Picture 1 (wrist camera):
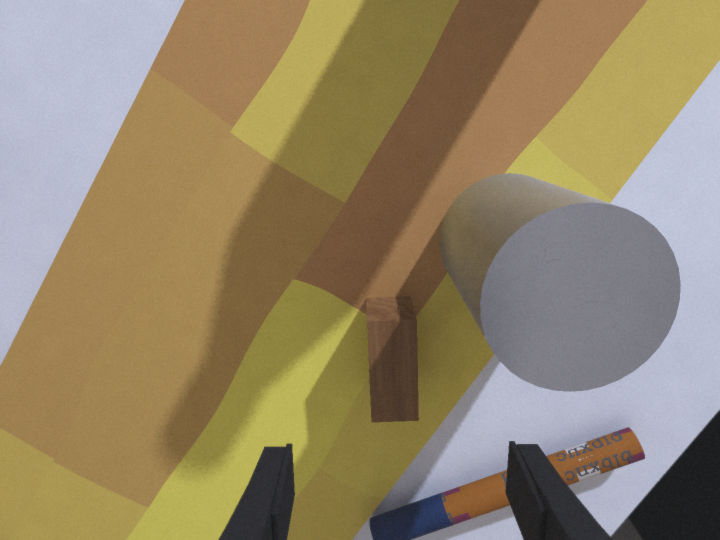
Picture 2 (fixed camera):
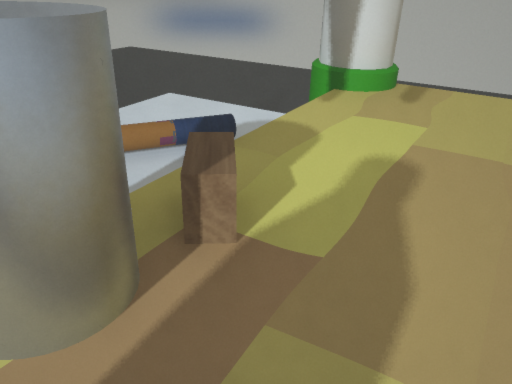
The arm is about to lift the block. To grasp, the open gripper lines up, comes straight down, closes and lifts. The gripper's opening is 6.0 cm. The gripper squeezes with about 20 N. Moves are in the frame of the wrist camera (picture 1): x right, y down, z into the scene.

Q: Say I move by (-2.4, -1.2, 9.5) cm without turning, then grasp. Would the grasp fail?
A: Yes.

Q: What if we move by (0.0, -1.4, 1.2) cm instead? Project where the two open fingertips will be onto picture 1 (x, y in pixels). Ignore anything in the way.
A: (298, 407) and (495, 405)

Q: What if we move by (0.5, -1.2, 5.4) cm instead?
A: (322, 384) and (480, 382)

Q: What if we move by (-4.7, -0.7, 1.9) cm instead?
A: (152, 425) and (341, 424)

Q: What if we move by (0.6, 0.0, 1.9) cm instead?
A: (318, 446) and (508, 445)

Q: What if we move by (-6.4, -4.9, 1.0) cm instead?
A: (84, 293) and (283, 291)

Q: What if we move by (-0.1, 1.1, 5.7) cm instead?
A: (308, 443) and (463, 441)
